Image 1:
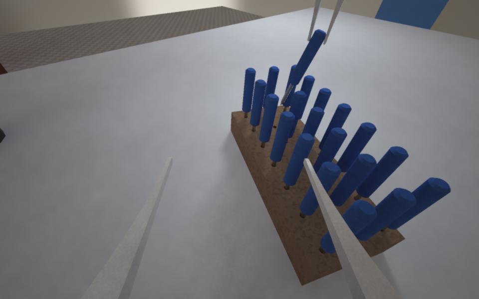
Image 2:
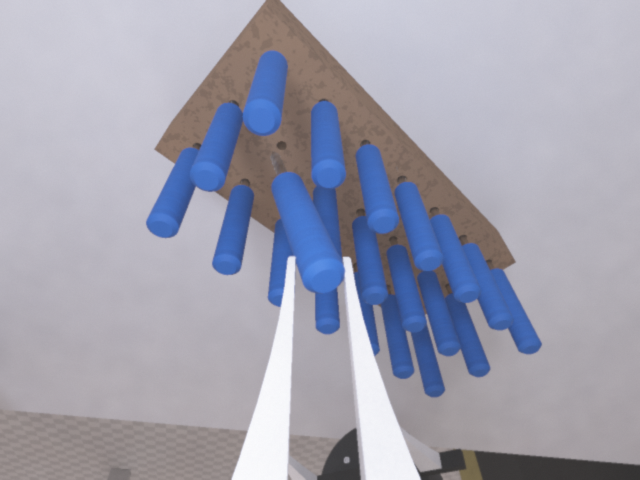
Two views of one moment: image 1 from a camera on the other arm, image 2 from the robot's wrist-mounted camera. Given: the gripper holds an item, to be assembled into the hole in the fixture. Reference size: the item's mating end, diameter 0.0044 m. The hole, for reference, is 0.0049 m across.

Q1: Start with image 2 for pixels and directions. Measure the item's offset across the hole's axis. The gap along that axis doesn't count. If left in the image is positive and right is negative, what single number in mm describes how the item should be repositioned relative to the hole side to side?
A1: -4 mm

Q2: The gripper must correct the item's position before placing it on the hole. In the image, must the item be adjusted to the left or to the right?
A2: To the right

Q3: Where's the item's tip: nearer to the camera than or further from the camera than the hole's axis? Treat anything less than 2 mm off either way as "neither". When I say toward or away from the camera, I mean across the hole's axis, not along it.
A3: nearer

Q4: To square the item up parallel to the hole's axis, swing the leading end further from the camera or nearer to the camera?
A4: nearer

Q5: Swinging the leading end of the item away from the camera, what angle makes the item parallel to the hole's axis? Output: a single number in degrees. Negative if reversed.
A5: -7

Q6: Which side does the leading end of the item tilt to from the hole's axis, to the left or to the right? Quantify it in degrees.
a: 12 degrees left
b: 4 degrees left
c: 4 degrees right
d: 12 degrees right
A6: a

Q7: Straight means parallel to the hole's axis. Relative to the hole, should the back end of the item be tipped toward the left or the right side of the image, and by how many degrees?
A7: Toward the left side, 12 degrees
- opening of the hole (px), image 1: [274, 126]
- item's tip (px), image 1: [280, 105]
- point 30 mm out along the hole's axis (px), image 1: [279, 107]
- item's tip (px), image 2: [272, 151]
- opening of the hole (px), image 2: [281, 146]
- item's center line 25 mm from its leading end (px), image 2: [283, 176]
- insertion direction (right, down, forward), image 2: [-0.02, -0.65, 0.76]
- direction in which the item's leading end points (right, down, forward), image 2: [-0.25, -0.57, 0.78]
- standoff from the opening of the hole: 27 mm
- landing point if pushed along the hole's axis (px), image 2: [276, 125]
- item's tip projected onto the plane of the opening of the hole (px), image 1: [276, 122]

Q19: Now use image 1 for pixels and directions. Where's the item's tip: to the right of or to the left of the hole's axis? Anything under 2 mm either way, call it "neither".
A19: neither
